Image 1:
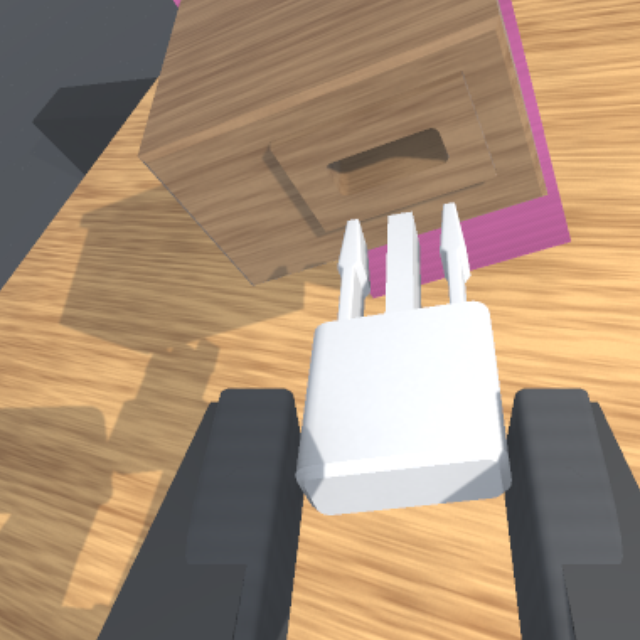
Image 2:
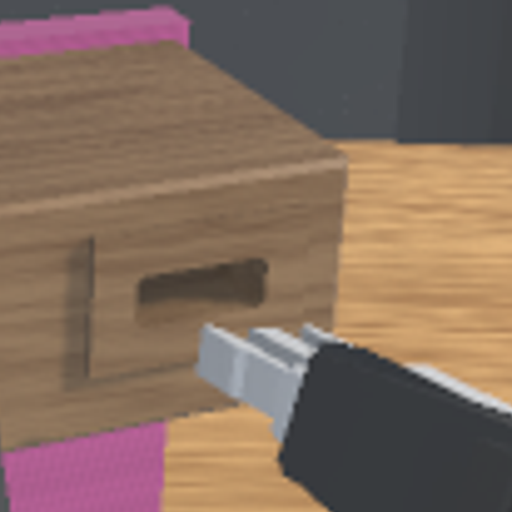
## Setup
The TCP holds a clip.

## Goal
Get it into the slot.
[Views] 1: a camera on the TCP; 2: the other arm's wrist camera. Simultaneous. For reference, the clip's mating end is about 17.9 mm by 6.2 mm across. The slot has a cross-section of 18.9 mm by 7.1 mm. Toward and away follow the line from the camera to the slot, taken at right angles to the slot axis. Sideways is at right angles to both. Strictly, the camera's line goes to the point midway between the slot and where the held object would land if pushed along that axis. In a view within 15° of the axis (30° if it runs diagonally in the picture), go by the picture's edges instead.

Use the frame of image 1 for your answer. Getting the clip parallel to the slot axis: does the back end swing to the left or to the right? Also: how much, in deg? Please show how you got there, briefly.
Tip at [404, 228]
30 mm back along its center line: [404, 379]
If it were straight, that would be at [416, 401]
The difference has a component of 10.7 px to the left
At about 8.26 px/mm, that's 10.7 / 8.26 = 1.3 mm
Its back end leans asin(1.3 / 30) = 2° that way, so its tip points to the right
Final answer: 2 degrees right
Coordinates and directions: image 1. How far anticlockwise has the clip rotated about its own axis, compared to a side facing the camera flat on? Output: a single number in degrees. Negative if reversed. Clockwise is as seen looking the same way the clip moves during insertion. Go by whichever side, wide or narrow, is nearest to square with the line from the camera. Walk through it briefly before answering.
Across its tip, its midline runs from [351, 237] to [457, 219]
Square to the camera, that would run from [350, 228] to [458, 228]
So it's rolled about 11° anticlockwise
Final answer: +11
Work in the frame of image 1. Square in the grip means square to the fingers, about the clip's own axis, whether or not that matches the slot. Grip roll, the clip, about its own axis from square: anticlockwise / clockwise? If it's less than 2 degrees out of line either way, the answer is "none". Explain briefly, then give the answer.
Across its tip, its midline runs from [351, 237] to [457, 219]
Square in the fingers, that would run from [350, 228] to [458, 228]
So it's rolled about 11° anticlockwise
Final answer: anticlockwise
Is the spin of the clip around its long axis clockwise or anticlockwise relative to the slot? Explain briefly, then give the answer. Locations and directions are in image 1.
Across its tip, its midline runs from [351, 237] to [457, 219]
Matched to the slot, that would run from [354, 244] to [455, 212]
So it's rolled about 10° clockwise
Final answer: clockwise
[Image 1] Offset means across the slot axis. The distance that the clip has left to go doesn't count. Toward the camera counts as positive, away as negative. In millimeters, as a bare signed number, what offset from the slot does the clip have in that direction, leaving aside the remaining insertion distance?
-2.2
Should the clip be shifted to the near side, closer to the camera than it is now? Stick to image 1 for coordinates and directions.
Yes
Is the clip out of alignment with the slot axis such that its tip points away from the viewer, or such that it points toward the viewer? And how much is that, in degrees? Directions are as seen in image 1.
9 degrees away
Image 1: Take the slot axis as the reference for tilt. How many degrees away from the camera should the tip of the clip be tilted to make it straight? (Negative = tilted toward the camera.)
-9°
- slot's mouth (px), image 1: [387, 163]
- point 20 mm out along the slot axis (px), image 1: [392, 256]
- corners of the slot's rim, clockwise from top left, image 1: [322, 165], [436, 125], [450, 161], [342, 197]
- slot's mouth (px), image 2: [202, 292]
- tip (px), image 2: [255, 350]
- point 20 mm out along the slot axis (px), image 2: [279, 357]
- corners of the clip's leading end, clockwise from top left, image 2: [202, 326], [314, 326], [307, 374], [195, 375]
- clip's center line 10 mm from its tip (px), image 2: [297, 372]
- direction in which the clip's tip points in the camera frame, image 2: [-0.51, -0.21, 0.83]
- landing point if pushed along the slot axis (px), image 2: [209, 310]
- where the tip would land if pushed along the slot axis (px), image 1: [400, 173]
